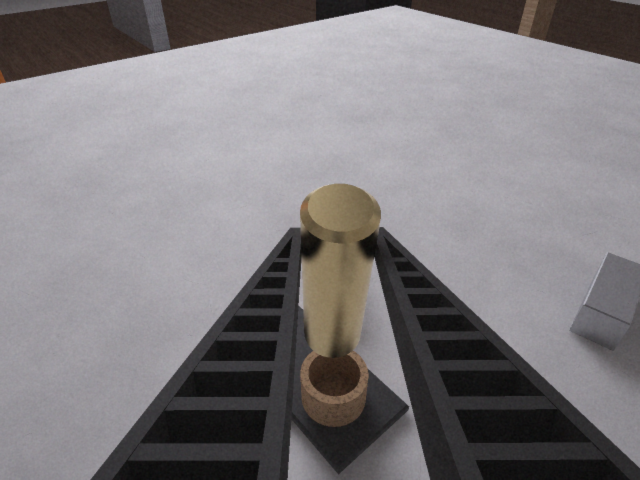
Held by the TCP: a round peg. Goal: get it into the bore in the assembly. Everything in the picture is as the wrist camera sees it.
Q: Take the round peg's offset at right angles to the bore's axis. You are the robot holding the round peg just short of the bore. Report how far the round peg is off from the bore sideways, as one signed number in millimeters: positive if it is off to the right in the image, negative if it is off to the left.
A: -1.3 mm
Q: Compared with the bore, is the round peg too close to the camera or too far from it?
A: Too close
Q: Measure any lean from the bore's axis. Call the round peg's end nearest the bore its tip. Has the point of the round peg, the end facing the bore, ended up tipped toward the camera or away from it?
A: Away from it
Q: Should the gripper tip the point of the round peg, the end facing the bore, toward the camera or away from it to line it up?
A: Toward the camera
